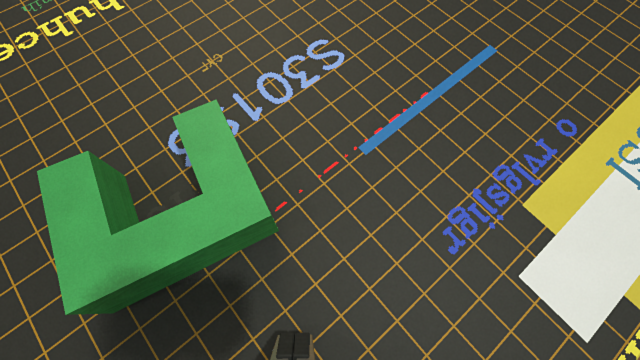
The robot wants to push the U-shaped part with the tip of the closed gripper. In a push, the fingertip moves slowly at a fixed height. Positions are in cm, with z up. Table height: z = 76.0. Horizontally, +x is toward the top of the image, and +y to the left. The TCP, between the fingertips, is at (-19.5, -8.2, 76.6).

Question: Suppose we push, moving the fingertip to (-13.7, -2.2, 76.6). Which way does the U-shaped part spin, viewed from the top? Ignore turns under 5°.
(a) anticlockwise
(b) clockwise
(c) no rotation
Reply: c
